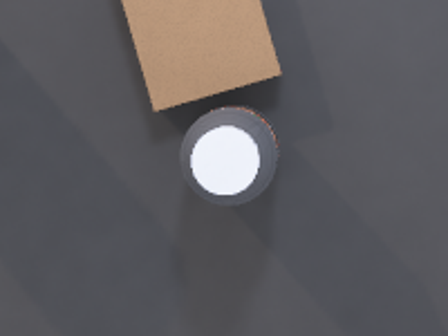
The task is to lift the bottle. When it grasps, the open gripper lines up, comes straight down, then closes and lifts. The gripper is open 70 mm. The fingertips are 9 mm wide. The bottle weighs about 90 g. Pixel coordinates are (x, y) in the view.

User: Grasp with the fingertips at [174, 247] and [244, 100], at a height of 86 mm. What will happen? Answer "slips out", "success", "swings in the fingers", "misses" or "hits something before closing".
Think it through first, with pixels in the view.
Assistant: Way in: clear.
The fingers overlap it by 18 mm from their tips.
Width at the pads: 31 mm
Once gripped, the pads press on it head-on.
Weight: about 90 g
Center of mass: [231, 153], 4 mm horizontally from the middle of where it's gripped
The pads can hold that.
Answer: success
